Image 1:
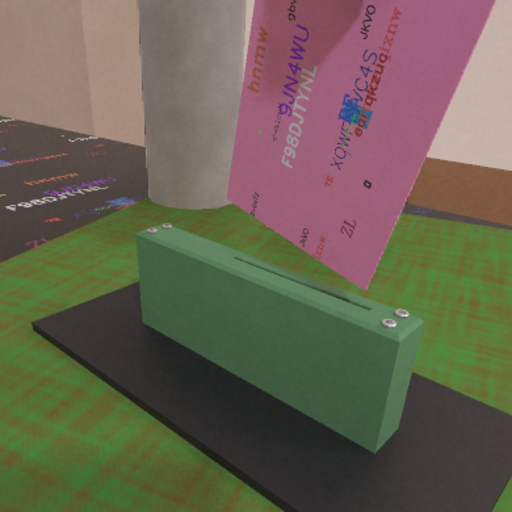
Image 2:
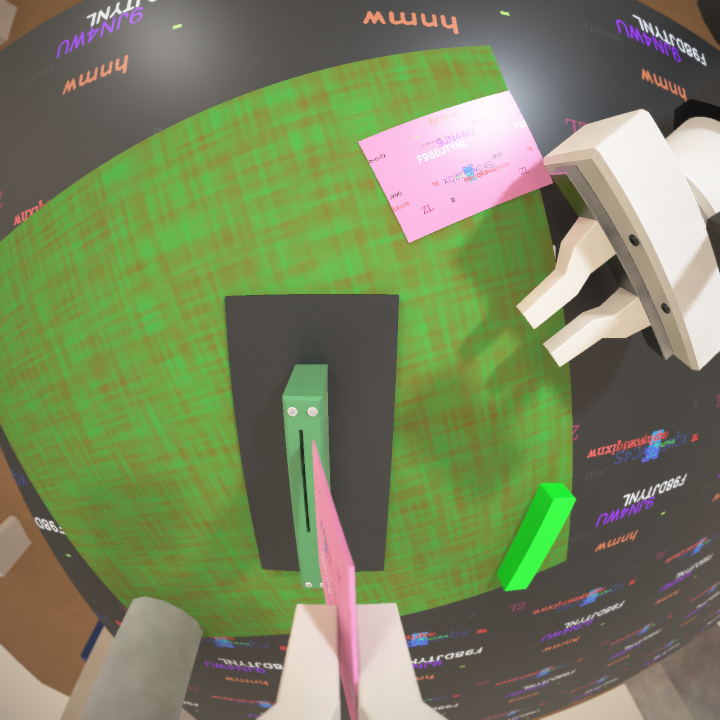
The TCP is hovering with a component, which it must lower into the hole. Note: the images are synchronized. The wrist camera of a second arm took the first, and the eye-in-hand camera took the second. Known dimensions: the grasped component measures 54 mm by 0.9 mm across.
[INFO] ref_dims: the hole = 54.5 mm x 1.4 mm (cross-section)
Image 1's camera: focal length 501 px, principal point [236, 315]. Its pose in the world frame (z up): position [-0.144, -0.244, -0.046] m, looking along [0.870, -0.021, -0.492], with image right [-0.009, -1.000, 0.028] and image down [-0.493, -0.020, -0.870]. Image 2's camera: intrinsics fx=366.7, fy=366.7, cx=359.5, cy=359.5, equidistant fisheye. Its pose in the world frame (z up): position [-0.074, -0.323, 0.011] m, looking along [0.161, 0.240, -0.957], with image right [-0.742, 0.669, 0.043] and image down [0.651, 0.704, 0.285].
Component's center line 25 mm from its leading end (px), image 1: [311, 166]
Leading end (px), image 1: [291, 241]
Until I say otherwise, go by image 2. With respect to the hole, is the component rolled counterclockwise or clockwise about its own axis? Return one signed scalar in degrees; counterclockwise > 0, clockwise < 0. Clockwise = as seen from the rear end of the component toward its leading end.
0
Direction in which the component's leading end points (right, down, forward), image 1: [-0.14, 0.68, 0.72]
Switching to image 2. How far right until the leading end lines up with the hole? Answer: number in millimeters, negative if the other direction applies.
-5.8
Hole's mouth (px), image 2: [304, 486]
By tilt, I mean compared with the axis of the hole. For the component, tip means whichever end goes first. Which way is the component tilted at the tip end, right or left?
Left
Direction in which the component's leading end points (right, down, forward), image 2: [-0.19, -0.01, 0.98]
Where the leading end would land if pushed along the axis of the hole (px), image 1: [287, 287]
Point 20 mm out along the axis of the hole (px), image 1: [300, 220]
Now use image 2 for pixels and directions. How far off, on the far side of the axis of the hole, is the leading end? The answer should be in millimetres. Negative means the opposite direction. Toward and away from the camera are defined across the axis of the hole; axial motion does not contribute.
-2.3
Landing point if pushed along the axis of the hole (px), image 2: [318, 484]
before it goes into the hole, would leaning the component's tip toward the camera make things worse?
no
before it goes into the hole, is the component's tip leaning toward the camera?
no
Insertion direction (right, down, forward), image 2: [-0.04, -0.29, 0.96]
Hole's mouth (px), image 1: [295, 280]
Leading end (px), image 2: [316, 507]
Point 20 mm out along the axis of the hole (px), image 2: [300, 517]
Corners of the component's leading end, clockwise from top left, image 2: [312, 443], [314, 443], [321, 562], [319, 562]
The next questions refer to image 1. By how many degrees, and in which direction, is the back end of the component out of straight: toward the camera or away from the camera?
16°, toward the camera
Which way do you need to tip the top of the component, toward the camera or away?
away
